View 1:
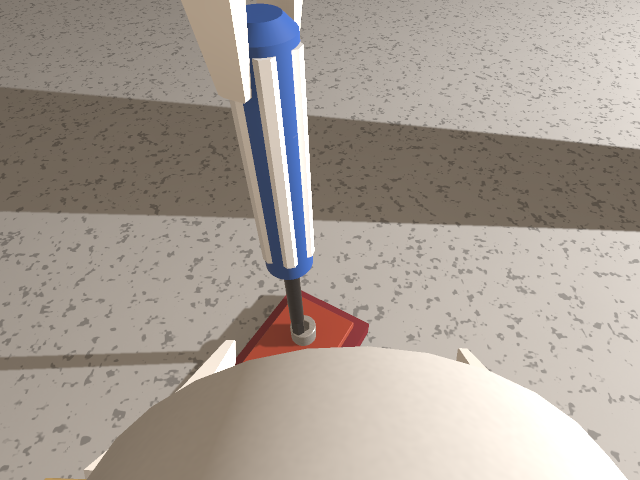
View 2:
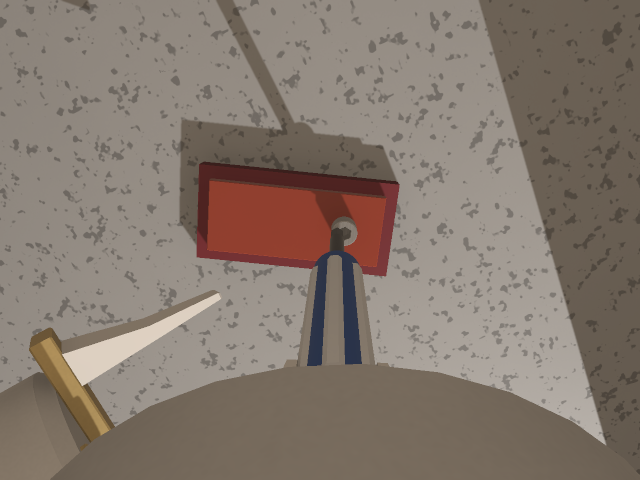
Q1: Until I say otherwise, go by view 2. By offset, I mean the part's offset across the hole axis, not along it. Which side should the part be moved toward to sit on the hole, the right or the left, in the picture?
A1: right
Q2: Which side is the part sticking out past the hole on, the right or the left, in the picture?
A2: left
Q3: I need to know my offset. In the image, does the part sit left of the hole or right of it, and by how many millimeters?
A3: Left of it, 3.1 mm
